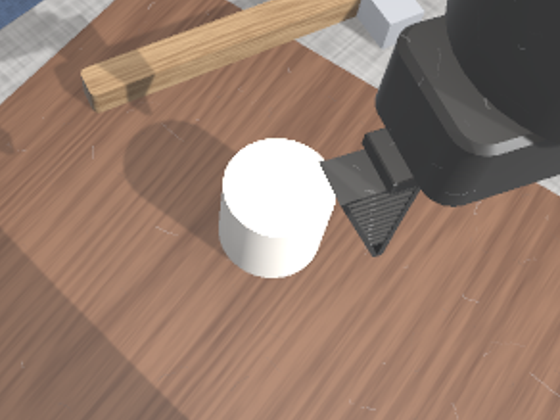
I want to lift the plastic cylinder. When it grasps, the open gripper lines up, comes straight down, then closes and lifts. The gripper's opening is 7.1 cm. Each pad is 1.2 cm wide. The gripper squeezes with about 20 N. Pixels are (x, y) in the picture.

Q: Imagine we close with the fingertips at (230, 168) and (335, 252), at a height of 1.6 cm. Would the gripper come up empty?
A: No.
